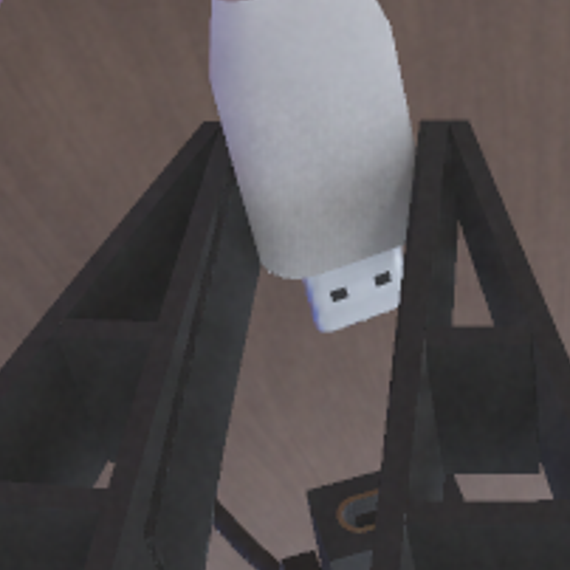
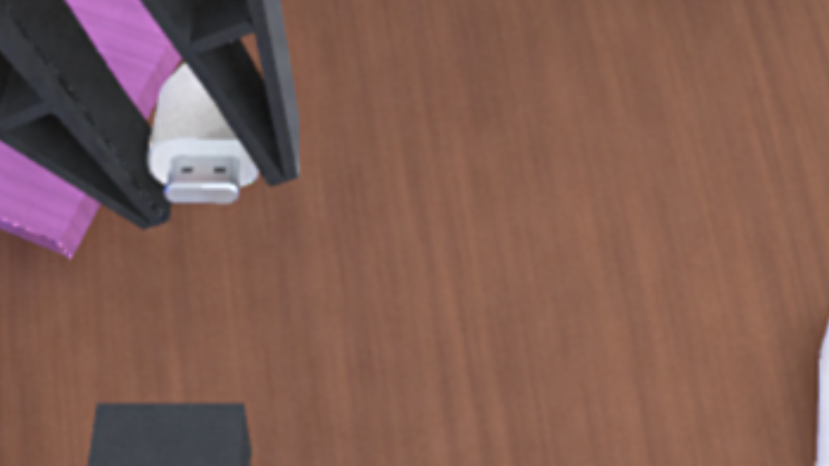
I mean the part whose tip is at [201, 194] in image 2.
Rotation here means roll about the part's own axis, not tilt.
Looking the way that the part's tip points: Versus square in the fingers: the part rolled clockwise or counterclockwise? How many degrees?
Counterclockwise, 26.0°
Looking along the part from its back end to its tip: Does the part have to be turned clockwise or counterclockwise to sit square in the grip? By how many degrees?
Clockwise, 26.0°
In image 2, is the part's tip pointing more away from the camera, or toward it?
Toward
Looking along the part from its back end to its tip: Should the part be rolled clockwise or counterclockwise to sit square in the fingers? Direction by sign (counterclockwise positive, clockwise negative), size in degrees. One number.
-26.0
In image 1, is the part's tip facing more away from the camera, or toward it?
Away
